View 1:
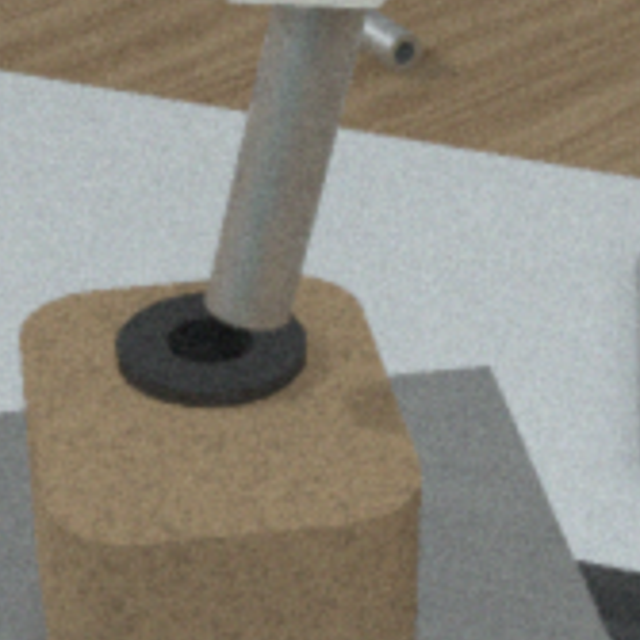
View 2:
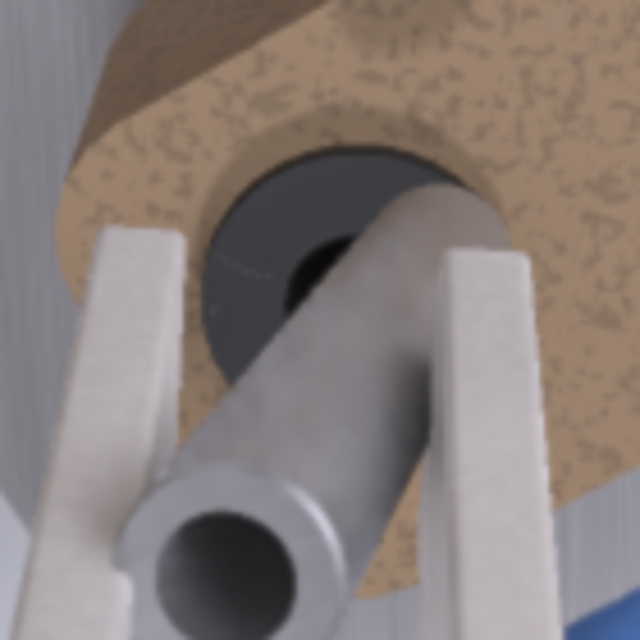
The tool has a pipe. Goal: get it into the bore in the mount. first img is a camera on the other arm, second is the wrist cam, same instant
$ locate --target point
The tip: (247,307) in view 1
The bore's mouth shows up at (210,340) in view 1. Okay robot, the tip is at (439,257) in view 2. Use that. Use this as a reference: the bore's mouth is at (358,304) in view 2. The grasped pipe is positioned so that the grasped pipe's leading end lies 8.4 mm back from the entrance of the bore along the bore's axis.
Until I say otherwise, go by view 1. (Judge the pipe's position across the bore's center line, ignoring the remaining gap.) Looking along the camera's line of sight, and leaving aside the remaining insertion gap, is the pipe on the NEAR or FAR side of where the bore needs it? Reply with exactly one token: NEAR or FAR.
NEAR
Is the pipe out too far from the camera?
No
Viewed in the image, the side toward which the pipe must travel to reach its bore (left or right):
Left
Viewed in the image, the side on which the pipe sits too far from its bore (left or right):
Right
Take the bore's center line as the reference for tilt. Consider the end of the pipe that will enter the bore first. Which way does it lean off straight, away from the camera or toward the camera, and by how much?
Toward the camera, 3.6°
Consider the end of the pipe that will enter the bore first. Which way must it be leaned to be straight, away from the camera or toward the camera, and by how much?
Away from the camera, 3.6°
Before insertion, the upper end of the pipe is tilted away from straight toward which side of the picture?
Right
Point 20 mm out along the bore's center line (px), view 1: (206,178)
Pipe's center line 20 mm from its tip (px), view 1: (289,135)
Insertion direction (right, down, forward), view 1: [0.03, 0.80, 0.60]
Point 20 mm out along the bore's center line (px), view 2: (356,433)
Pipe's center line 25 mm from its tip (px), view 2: (382,344)
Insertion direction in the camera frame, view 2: [0.00, -0.27, 0.96]
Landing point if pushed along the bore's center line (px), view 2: (437,210)
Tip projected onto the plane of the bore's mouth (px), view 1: (248,375)
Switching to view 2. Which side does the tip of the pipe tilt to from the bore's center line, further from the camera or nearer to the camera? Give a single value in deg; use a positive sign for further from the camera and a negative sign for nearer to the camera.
10.8
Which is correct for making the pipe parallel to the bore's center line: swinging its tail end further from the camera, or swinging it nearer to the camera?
Further
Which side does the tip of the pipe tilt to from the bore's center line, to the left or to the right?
Right
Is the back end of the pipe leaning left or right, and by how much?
Left, 8.1°
